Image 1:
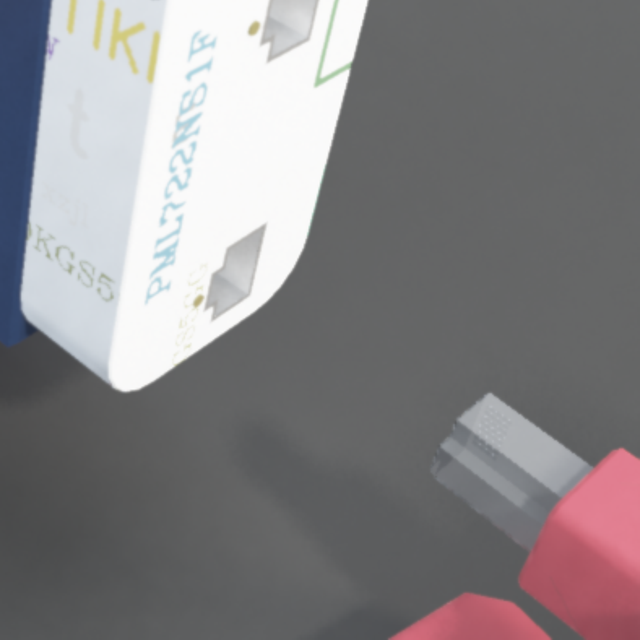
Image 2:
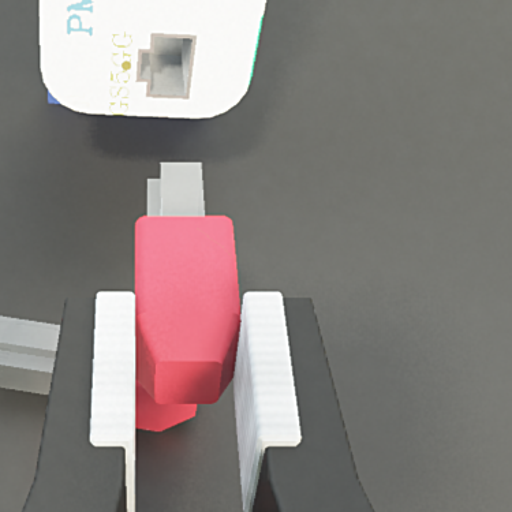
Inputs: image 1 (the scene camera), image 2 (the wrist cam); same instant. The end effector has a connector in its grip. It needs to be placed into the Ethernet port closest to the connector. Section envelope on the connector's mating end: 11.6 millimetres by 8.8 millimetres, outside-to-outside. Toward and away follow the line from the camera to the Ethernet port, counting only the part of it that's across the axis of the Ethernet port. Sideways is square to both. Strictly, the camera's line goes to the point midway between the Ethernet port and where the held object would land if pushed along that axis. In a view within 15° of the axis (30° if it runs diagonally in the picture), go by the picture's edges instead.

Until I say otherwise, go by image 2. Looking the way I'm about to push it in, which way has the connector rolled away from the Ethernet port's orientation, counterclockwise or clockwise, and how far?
Counterclockwise, 4.0°.
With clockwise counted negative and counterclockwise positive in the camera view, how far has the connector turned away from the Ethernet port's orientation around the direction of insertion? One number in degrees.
+4.0°
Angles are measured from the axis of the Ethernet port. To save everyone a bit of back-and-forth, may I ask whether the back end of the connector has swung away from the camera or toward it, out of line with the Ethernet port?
Away
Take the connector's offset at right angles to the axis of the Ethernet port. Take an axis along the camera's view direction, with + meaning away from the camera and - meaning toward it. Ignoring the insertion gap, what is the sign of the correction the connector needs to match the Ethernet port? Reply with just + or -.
-
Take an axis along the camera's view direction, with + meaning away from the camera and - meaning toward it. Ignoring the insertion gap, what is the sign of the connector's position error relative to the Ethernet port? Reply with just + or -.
+
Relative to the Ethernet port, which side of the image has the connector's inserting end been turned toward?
Right
